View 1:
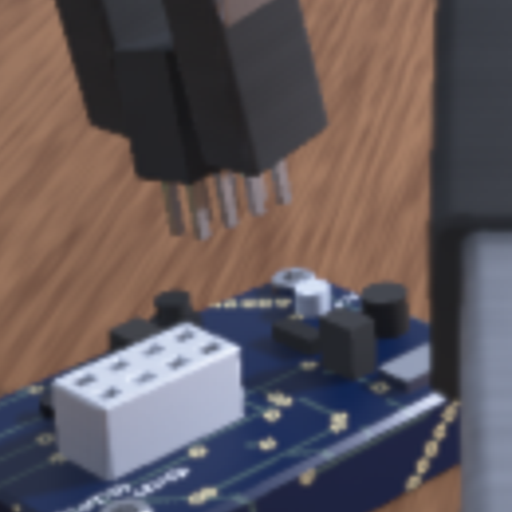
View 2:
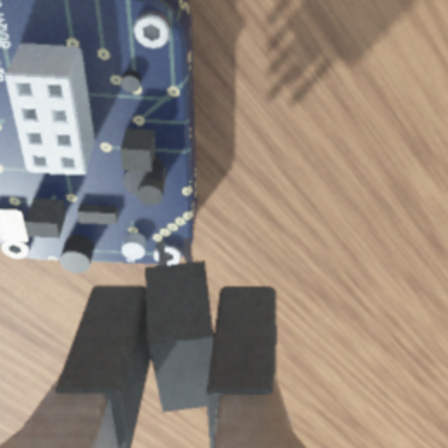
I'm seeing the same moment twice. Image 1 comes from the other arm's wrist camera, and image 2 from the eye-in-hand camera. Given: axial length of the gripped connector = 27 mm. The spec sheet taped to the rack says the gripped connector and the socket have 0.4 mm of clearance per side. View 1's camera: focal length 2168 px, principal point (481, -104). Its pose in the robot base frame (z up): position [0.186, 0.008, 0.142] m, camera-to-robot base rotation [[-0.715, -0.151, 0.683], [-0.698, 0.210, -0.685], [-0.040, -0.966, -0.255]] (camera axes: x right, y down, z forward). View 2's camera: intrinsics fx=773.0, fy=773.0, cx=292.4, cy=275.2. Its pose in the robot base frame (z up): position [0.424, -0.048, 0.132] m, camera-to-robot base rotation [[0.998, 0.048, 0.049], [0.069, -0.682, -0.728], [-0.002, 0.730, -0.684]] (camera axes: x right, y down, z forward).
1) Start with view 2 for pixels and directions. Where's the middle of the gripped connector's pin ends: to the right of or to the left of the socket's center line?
right
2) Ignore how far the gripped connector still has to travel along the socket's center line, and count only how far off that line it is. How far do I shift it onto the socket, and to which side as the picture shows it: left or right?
29 mm to the left
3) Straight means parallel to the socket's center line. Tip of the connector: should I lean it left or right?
Right.
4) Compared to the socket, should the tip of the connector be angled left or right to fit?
Right.
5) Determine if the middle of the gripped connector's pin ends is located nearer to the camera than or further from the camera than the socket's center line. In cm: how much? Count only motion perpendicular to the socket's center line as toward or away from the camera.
2.5 cm further
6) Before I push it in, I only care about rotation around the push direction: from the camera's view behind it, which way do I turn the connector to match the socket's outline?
Clockwise
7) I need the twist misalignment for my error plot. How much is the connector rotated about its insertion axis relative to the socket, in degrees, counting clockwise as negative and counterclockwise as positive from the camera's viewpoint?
3°
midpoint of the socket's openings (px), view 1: (146, 363)
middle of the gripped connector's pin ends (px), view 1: (232, 218)
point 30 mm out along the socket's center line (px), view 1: (126, 131)
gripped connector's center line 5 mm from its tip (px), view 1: (225, 183)
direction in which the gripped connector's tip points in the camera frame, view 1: [0.16, 0.98, 0.14]
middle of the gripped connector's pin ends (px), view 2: (177, 268)
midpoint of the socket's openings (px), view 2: (47, 127)
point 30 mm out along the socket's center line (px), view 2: (2, 249)
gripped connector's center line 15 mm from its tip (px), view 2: (182, 325)
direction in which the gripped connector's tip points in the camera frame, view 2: [-0.16, -0.73, 0.67]
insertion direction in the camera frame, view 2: [0.00, -0.73, 0.68]
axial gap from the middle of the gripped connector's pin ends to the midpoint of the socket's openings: 0.3 cm
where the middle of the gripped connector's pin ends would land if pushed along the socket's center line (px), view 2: (179, 259)
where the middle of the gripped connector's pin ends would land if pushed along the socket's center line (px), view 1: (233, 235)
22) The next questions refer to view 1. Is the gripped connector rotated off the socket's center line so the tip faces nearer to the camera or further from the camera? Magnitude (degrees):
7° nearer
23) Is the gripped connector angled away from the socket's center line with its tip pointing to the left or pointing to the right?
right
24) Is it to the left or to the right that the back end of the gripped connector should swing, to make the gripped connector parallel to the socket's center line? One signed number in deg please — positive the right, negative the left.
6
